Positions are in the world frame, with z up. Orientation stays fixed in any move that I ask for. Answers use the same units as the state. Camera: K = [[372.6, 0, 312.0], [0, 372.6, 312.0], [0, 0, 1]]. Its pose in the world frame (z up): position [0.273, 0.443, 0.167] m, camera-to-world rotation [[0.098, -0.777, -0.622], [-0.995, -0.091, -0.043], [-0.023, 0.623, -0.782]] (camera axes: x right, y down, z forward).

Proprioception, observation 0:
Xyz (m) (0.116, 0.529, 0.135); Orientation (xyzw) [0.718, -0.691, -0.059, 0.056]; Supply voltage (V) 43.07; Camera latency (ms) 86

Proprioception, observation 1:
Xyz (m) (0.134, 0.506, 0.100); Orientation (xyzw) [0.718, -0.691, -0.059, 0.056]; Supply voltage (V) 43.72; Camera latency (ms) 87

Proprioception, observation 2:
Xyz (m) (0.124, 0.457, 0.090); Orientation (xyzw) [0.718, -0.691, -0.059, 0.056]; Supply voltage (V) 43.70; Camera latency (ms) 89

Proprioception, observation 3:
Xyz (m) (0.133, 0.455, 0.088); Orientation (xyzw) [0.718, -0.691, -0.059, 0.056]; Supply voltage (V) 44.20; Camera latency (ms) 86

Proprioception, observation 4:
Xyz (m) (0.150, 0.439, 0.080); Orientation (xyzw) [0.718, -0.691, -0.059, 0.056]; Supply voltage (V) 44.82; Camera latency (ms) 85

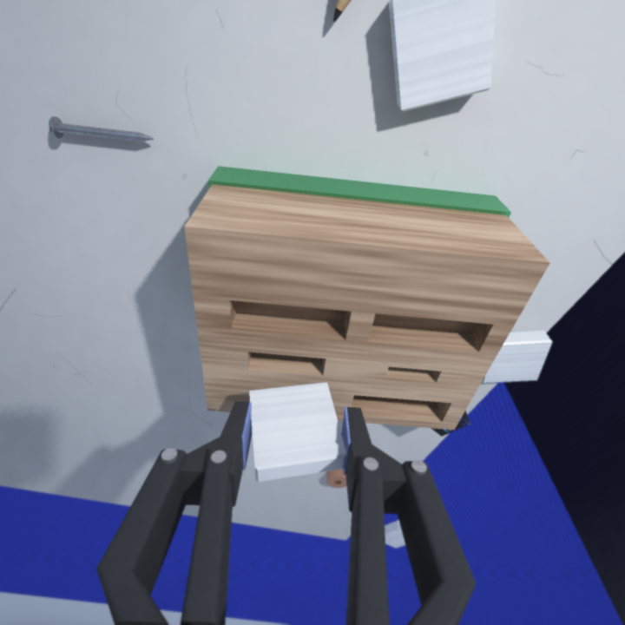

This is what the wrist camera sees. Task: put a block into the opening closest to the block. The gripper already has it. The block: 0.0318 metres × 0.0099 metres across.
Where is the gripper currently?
(0.150, 0.439, 0.080)

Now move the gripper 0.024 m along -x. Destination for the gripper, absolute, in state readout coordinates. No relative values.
(0.126, 0.439, 0.080)
